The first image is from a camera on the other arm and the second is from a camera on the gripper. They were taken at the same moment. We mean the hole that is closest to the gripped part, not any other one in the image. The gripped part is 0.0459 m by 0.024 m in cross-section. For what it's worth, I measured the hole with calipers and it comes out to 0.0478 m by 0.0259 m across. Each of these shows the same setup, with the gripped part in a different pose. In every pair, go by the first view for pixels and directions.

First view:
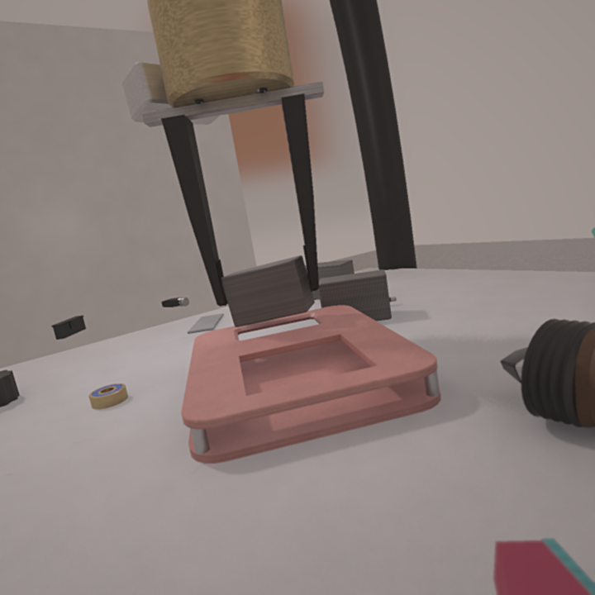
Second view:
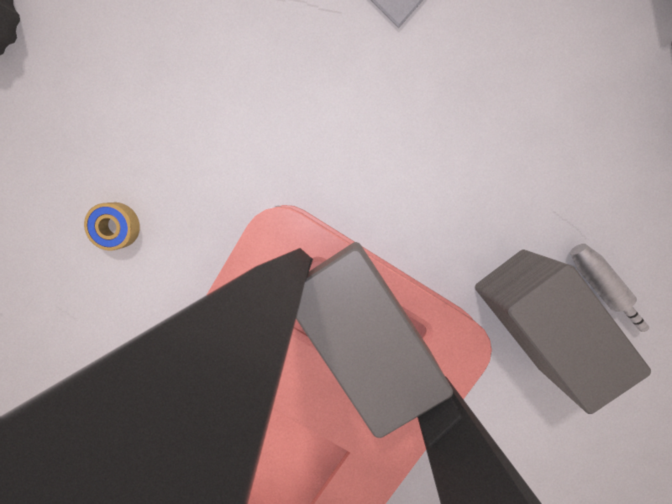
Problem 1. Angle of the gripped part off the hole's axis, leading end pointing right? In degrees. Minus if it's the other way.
5
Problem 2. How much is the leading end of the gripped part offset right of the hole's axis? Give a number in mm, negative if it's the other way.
-0.4
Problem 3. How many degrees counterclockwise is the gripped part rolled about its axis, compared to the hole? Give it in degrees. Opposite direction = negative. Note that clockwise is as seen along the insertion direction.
-24
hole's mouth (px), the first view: [278, 326]
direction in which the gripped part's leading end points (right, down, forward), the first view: [0.26, 0.95, 0.15]

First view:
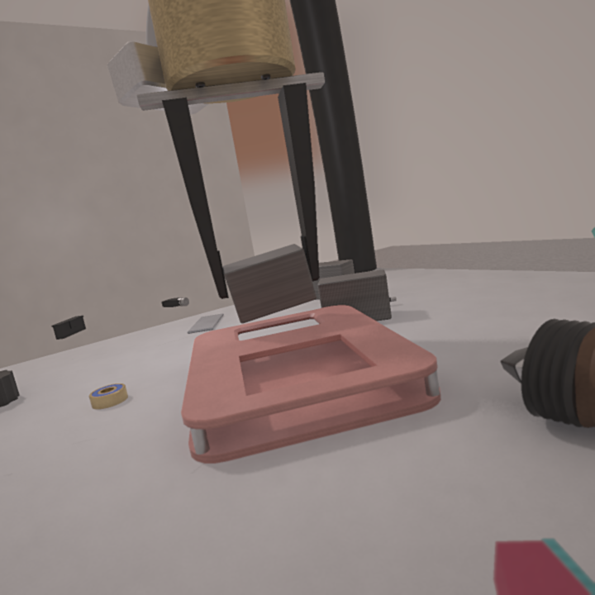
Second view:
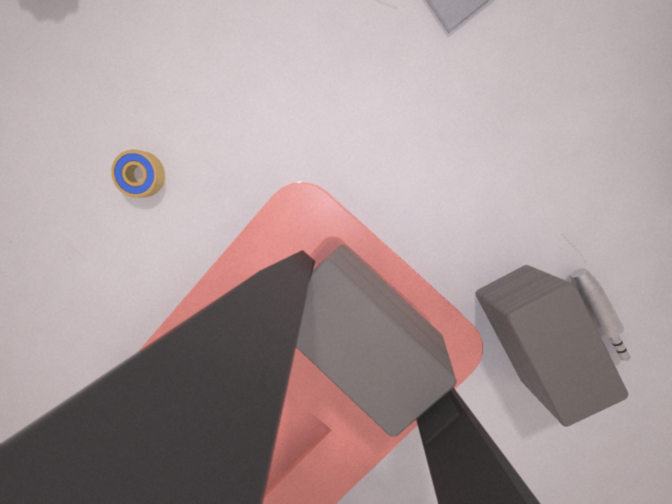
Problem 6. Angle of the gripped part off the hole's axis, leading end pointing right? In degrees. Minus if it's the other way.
6
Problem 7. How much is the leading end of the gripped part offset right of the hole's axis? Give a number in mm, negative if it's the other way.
1.0
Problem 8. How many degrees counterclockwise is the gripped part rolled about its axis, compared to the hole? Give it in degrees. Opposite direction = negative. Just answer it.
0
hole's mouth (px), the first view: [278, 326]
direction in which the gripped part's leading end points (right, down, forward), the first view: [0.26, 0.92, 0.30]

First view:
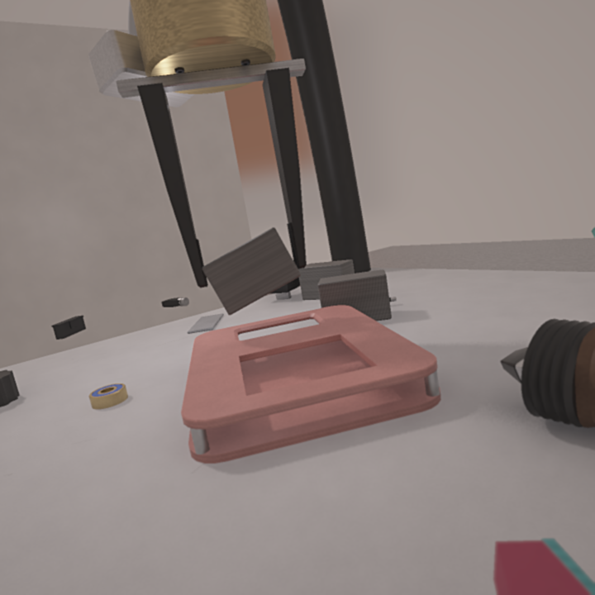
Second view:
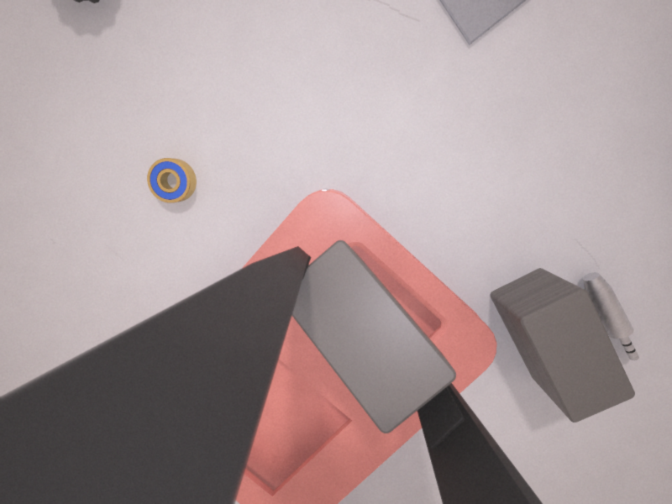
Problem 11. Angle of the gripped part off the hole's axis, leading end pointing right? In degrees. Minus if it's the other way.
19
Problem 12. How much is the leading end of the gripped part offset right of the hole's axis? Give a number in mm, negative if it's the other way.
-3.8
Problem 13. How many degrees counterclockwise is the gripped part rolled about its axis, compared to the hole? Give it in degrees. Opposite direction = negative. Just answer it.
-6
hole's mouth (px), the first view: [278, 326]
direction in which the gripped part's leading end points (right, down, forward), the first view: [0.49, 0.87, 0.09]

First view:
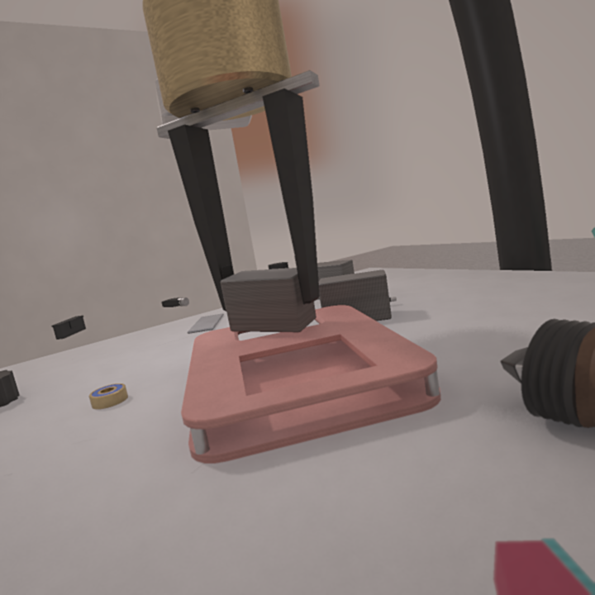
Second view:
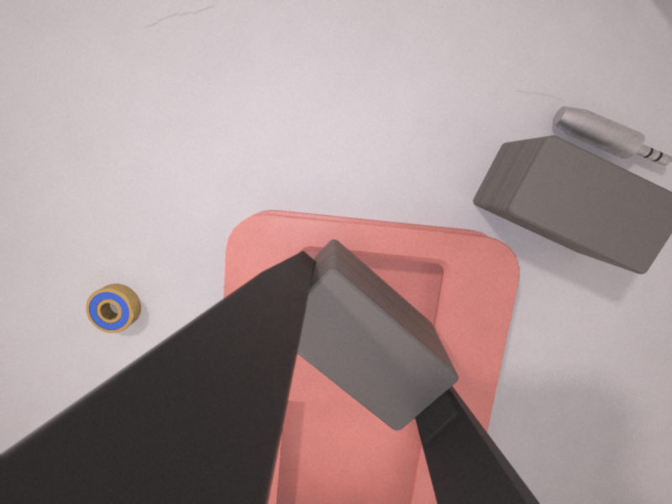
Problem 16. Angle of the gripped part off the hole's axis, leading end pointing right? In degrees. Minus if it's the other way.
0
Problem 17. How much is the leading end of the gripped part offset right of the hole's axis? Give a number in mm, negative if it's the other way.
-2.6
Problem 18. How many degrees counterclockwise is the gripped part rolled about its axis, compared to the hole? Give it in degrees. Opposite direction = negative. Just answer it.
-36
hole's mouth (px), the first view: [278, 326]
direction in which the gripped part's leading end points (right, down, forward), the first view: [0.15, 0.95, 0.26]
